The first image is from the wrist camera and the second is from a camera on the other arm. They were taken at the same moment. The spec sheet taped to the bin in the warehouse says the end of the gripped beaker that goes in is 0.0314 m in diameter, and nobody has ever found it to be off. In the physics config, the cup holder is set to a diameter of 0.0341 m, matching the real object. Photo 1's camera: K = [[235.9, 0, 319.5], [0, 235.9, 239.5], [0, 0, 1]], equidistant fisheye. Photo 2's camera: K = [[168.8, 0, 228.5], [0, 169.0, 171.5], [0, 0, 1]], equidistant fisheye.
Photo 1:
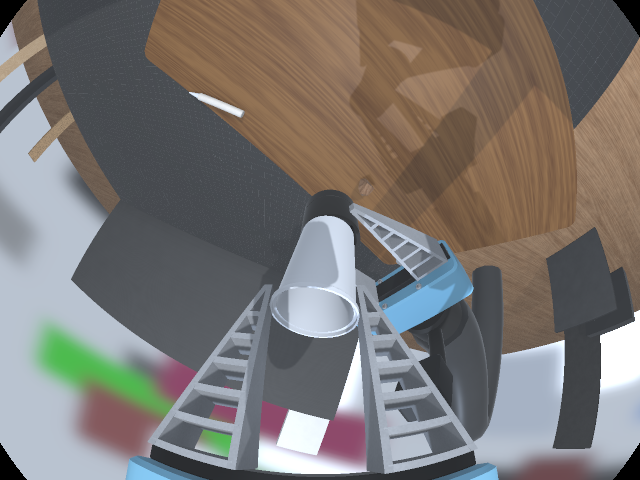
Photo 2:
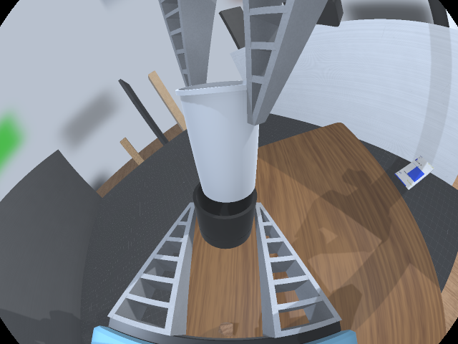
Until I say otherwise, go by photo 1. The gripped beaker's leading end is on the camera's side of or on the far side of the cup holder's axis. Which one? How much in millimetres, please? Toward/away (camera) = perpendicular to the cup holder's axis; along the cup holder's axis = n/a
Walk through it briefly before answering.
Photo 1: tip at (327, 237), cup holder at (330, 239)
Photo 2: tip at (228, 184), cup holder at (224, 193)
Let g be the gap along the axis, d the offset away from photo 1's camera, and s the offset to the right in photo 1
s ≈ -1.5 mm
In photo 1 it looks -1.2 mm out along the axis: 0.6 g + 0.8 d + 0.01 s = -1.2
In photo 2 it looks 5.4 mm out along the axis: 0.72 g - 0.47 d - 0.52 s = 5.4
Solving: g = 3.7 mm, d = -4.2 mm
Answer: 4.2 mm to the camera's side

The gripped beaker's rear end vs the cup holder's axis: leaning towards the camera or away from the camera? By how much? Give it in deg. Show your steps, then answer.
If it were straight, the gripped beaker would be seen about 37° from end-on
It's seen about 38° from end-on
Its rear end leans 38 - 37 = 1° away from the camera, so its tip points towards the camera
Answer: 1° away

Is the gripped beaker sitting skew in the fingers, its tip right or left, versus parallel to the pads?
right

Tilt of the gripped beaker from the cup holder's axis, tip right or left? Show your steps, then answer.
Tip at (327, 237)
50 mm back along its center line: (315, 304)
If it were straight, that would be at (326, 304)
The difference has a component of 10.6 px left
At about 2.23 px/mm, that's 10.6 / 2.23 = 4.8 mm
Its rear end leans asin(4.8 / 50) = 6° that way, so its tip points right
Answer: right

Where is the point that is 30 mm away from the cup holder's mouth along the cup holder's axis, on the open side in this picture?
(329, 274)

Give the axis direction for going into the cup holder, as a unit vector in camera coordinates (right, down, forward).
[0.04, -0.60, 0.80]

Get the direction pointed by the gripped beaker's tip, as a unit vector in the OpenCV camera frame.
[0.13, -0.61, 0.78]

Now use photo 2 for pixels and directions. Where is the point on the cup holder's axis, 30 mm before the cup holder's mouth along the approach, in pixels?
(224, 148)

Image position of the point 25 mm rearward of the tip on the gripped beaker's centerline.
(224, 145)

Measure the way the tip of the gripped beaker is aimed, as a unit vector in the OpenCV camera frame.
[0.07, 0.83, 0.55]

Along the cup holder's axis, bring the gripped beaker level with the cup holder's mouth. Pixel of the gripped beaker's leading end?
(228, 188)

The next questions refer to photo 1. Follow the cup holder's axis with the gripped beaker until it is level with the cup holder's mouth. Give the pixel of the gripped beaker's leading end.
(327, 234)

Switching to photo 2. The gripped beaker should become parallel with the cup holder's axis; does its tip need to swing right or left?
left

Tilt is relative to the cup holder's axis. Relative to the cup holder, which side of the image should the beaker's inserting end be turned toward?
Left

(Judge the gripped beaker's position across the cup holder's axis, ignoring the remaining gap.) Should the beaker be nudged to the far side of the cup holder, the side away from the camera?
No

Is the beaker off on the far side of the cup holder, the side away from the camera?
Yes

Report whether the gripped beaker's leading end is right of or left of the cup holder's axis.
right
